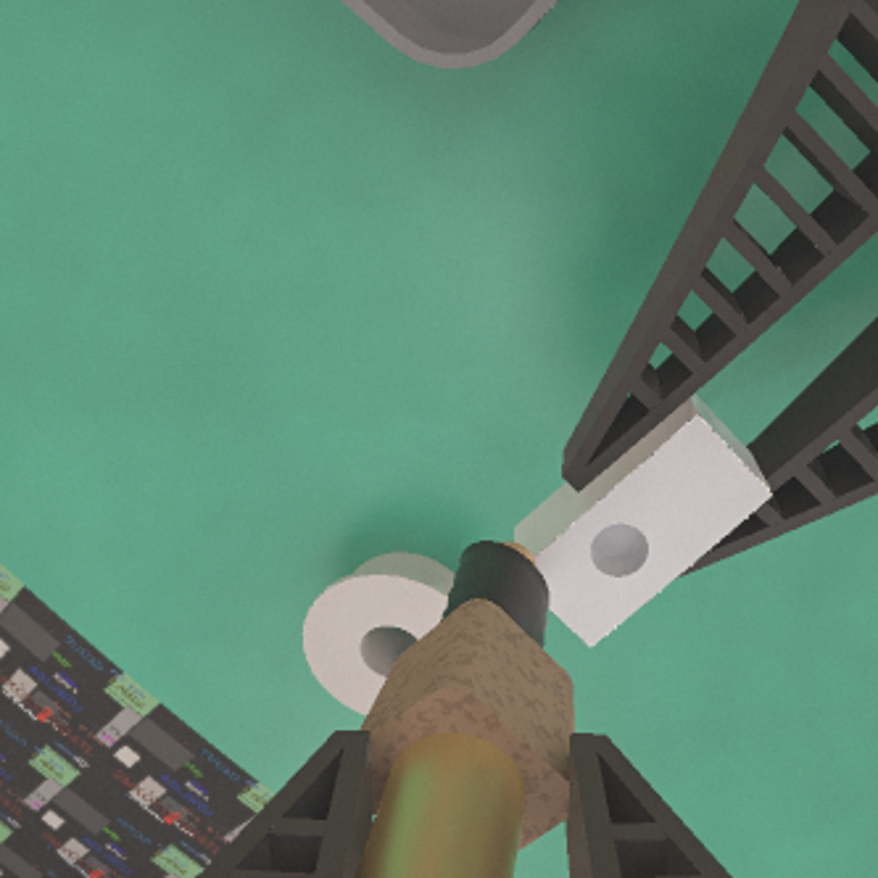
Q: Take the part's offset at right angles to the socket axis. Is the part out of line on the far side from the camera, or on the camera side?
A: On the far side from the camera, 0.9 mm.
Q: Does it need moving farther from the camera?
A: No.
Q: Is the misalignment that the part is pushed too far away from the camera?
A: Yes
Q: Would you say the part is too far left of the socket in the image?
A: Yes
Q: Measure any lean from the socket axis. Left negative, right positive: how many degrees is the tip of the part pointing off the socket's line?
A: 4°
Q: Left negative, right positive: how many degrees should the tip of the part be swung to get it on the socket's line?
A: -4°
